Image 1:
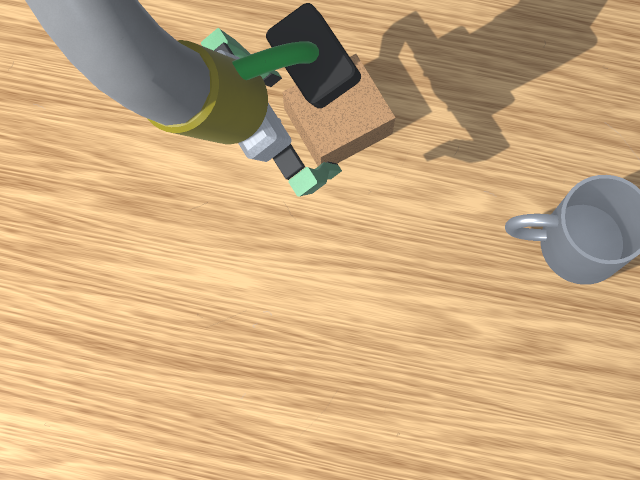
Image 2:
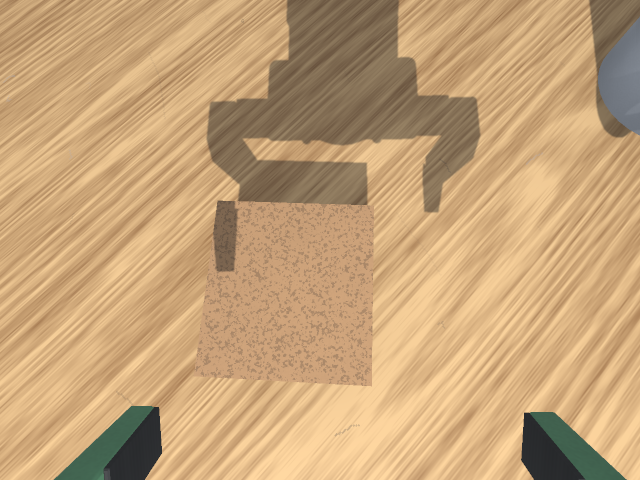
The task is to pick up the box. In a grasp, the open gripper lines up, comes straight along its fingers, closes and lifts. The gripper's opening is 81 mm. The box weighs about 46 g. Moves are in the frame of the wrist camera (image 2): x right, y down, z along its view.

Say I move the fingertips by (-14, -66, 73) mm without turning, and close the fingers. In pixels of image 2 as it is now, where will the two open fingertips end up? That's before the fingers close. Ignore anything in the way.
(196, 184) and (395, 183)

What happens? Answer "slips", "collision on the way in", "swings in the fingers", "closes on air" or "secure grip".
closes on air
